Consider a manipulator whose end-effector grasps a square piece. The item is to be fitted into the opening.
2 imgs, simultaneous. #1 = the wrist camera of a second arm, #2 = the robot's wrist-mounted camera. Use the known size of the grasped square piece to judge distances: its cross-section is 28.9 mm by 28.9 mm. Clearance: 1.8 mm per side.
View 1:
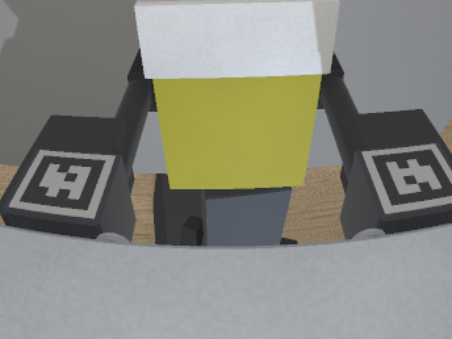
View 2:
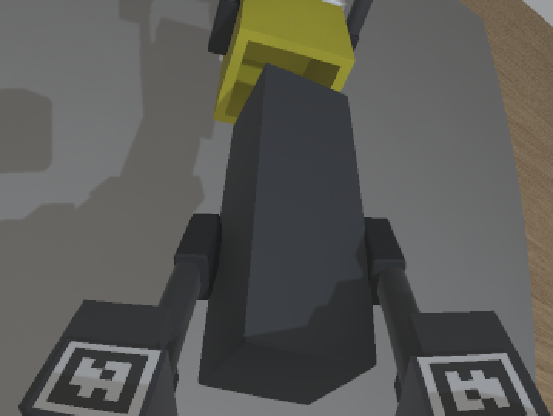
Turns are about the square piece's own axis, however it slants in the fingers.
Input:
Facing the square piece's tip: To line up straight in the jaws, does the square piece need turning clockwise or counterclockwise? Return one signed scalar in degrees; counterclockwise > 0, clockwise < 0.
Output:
-24.7
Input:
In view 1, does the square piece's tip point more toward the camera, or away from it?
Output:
Toward
